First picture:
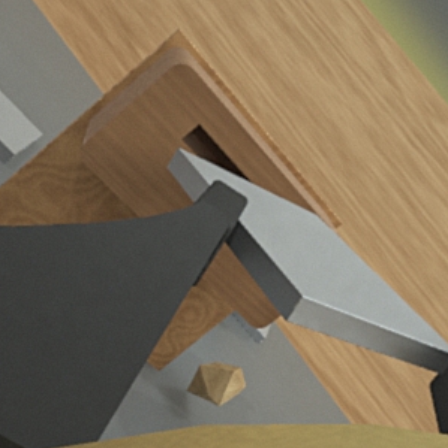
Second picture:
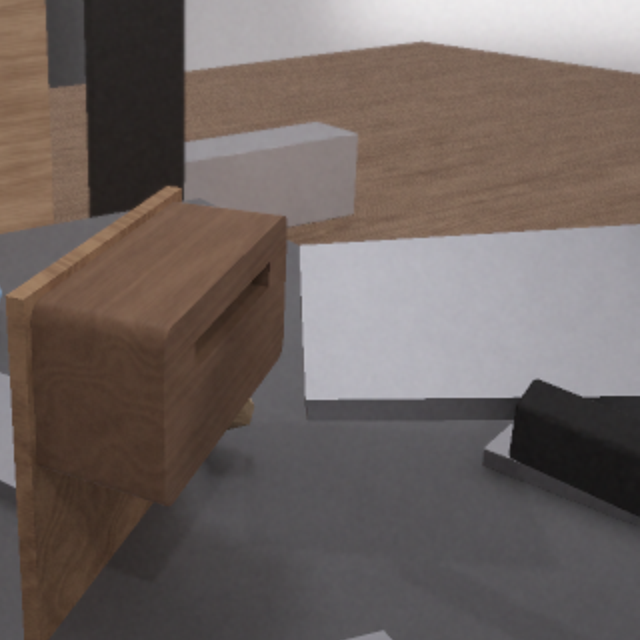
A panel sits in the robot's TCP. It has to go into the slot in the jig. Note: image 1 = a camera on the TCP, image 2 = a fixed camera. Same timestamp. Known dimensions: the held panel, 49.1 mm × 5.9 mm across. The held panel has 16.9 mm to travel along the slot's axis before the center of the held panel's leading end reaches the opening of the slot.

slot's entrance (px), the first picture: (247, 194)
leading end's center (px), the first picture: (247, 192)
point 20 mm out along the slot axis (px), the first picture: (255, 217)
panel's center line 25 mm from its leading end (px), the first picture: (285, 234)
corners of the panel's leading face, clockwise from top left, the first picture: (178, 147), (316, 214), (306, 231), (166, 166)
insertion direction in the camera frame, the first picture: [-0.21, -0.45, 0.87]
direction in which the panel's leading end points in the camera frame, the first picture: [-0.46, -0.52, 0.72]
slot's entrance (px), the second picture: (235, 311)
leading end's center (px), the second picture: (302, 325)
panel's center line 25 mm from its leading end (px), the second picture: (428, 321)
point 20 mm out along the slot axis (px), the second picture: (324, 328)
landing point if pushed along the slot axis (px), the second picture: (226, 311)
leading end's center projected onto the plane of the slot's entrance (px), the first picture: (240, 174)
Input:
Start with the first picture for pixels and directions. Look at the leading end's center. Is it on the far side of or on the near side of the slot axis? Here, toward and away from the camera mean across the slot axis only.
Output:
near side
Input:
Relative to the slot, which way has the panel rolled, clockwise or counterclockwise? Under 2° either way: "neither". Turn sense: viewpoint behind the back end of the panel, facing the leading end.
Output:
counterclockwise
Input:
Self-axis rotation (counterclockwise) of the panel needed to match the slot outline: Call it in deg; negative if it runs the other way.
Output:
-18
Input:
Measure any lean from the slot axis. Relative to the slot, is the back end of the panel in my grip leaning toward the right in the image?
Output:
Yes
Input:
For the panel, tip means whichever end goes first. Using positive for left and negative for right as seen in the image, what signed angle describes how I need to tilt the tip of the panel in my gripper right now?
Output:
-12°
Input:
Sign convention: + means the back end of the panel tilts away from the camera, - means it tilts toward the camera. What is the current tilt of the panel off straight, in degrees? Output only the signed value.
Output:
+12
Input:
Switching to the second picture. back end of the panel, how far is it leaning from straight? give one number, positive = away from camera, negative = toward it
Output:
+11°
